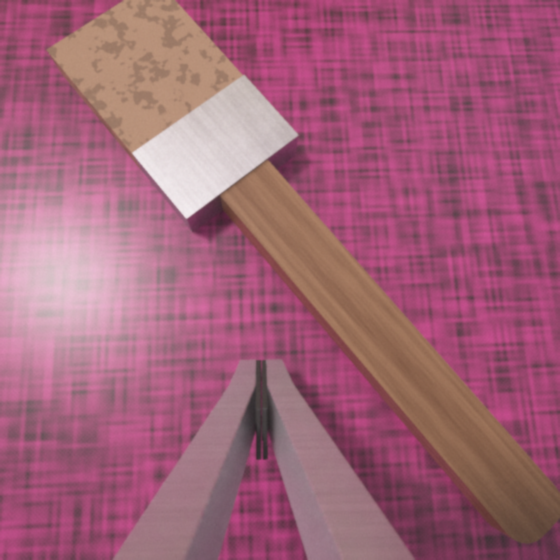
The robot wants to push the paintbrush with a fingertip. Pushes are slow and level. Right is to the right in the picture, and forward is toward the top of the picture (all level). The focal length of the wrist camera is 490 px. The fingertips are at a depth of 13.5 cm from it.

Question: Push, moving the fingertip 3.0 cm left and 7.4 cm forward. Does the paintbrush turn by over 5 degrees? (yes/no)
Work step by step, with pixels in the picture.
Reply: The push goes from (261, 380) to (166, 133).
In the picture, it goes mostly up.
The center of mass is at (260, 204).
The push's line passes left of the center of mass.
Pushing up, left of the center of mass, turns it clockwise.
Answer: yes

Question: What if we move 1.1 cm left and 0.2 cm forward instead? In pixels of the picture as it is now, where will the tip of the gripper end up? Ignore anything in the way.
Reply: (221, 374)
